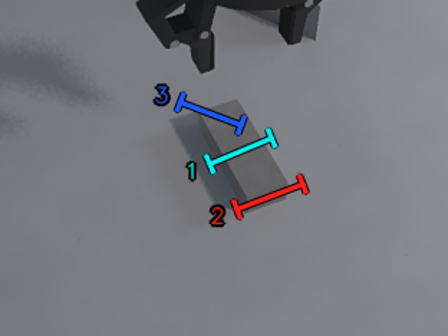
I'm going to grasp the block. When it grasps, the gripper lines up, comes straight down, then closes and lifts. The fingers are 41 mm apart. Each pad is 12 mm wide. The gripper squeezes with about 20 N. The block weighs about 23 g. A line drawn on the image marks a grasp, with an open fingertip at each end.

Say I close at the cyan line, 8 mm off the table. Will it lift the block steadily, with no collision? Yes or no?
Yes
